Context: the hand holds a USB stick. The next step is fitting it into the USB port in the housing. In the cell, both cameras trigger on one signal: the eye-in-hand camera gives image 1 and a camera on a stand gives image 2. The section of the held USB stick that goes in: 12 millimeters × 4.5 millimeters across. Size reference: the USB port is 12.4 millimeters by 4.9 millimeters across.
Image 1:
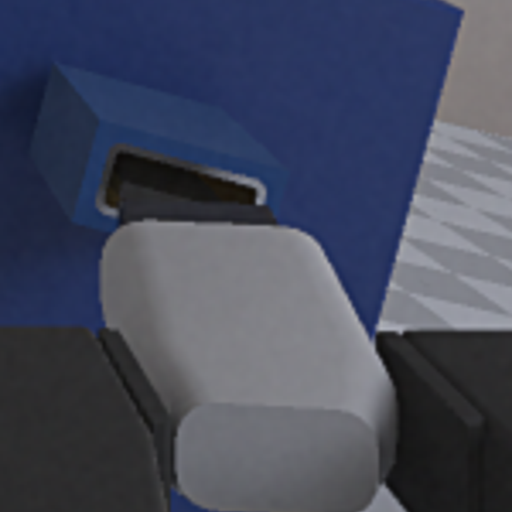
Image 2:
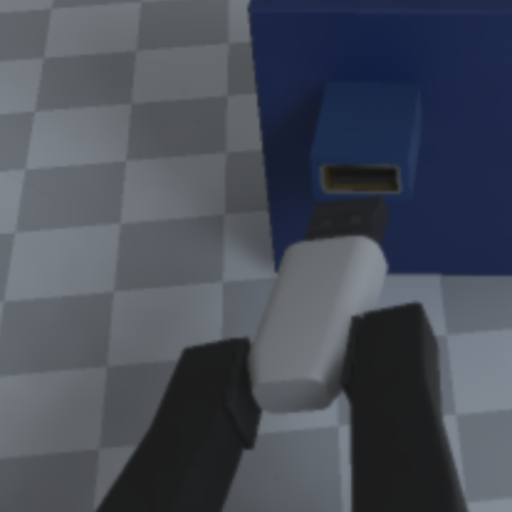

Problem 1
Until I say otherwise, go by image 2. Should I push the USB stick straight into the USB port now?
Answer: Not yet. Swing the USB stick's tail end 5.4 degrees right and 5.3 degrees to the near side, pivoting on its tip. Roll it 15.2 degrees clockwise, as seen from its tail end. Shift the USB stick 0.8 mm to the near side. Then slide it straight in.
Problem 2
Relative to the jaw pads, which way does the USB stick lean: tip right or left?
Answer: right
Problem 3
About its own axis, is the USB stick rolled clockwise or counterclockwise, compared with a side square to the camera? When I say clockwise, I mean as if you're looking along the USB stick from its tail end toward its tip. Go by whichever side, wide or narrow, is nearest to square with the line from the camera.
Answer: counterclockwise
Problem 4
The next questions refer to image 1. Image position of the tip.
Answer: [193, 228]
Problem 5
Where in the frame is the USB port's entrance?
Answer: [180, 196]
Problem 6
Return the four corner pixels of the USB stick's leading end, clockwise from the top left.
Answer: [118, 197], [270, 204], [269, 259], [117, 252]
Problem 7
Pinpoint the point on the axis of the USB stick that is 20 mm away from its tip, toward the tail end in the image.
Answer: [227, 323]
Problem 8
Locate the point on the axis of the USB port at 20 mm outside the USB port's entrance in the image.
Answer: [245, 274]
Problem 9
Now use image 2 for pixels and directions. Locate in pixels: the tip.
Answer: [353, 208]
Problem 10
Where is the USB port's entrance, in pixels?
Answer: [360, 179]
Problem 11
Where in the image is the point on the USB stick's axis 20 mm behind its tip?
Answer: [325, 294]
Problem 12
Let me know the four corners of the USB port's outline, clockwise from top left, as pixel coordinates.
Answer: [323, 166], [396, 167], [398, 191], [325, 190]
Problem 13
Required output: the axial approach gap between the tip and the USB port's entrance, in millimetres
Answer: 7.0
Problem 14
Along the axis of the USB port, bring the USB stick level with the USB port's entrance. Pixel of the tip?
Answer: [358, 182]
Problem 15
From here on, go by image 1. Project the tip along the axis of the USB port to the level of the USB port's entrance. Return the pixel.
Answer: [172, 203]
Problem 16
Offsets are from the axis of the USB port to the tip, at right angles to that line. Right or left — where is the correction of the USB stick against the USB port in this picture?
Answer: Right
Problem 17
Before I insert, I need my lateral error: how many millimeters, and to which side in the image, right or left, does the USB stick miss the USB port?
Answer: 0.7 mm, left
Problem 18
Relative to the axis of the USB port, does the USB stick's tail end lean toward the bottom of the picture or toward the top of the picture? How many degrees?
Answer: 2.2 degrees down
